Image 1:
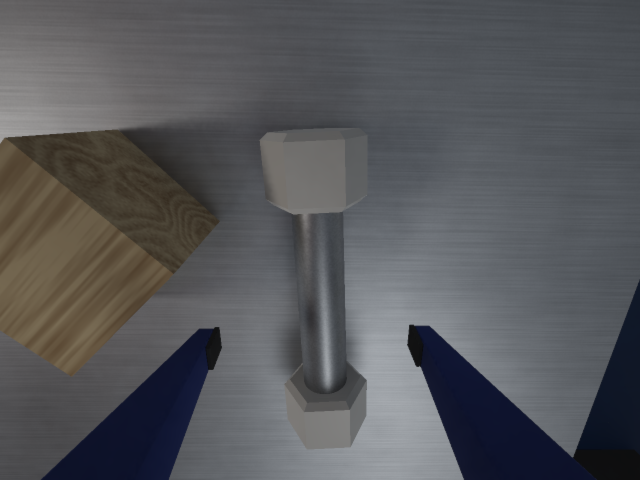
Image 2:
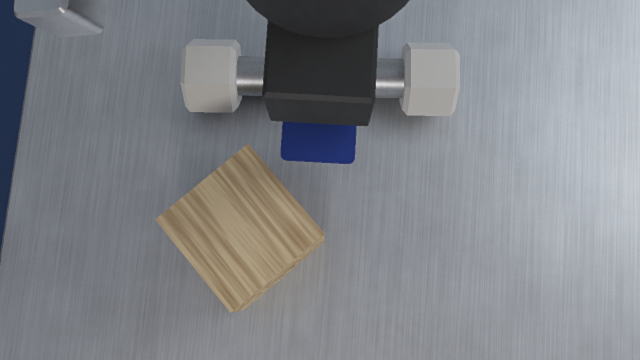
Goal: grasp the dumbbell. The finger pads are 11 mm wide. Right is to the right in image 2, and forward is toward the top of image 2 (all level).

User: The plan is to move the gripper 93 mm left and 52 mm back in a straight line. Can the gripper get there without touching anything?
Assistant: No
